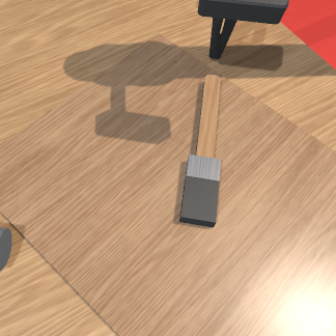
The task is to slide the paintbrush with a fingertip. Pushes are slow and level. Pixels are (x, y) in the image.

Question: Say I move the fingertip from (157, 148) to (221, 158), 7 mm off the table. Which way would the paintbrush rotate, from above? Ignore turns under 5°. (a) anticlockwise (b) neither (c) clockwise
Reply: a
